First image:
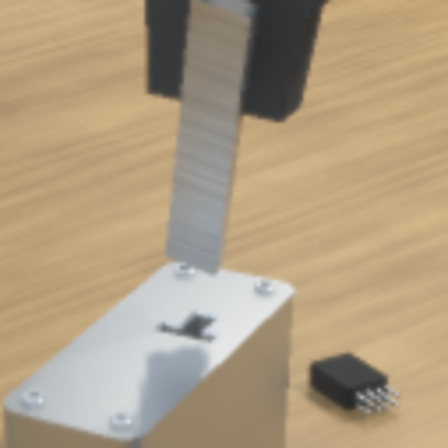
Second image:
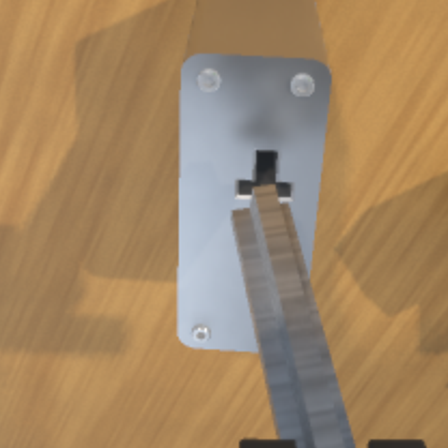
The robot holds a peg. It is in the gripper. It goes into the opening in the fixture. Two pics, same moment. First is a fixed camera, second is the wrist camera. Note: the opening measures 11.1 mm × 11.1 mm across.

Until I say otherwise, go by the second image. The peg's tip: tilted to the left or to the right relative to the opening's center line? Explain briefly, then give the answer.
Tip at (261, 200)
30 mm back along its center line: (302, 369)
If it were straight, that would be at (261, 326)
The difference has a component of 41.7 px to the right
At about 6.66 px/mm, that's 41.7 / 6.66 = 6.3 mm
Its tail end leans asin(6.3 / 30) = 12° that way, so its tip points to the left
So: left
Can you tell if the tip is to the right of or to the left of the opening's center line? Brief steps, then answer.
Tip at (261, 200), opening at (265, 175)
Gap along the axis ≈ 14.7 mm
Pushed straight in, it lands at (260, 156)
Its miss has a component of 4.6 px to the left
Scale that way ≈ 4.92 px/mm
Offset = 4.6 / 4.92 = 0.9 mm
So: left
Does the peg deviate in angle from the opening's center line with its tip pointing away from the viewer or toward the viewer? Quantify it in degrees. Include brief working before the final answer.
If it were straight, the peg would be seen about 37° from end-on
It's seen about 62° from end-on
Its tail end leans 62 - 37 = 25° away from the viewer, so its tip points toward the viewer
So: toward, 25°
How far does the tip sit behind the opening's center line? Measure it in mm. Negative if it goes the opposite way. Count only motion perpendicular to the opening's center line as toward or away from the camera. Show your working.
The second image: tip at (261, 200), opening at (265, 175)
The first image: tip at (201, 247), opening at (195, 324)
Let g be the gap along the axis, d the offset away from the second image's camera, and s the offset to the right in the second image
s ≈ -0.9 mm
In the second image it looks 4.5 mm out along the axis: 0.57 g + 0.82 d = 4.5
In the first image it looks 15.3 mm out along the axis: 0.9 g - 0.41 d - 0.15 s = 15.3
Solving: g = 14.7 mm, d = -4.7 mm
So: -4.7
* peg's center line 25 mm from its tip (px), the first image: (212, 164)
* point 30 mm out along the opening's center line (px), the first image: (200, 184)
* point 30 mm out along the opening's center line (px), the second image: (267, 279)
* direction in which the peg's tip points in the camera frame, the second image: [-0.17, -0.74, 0.65]
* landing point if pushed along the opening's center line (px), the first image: (199, 314)
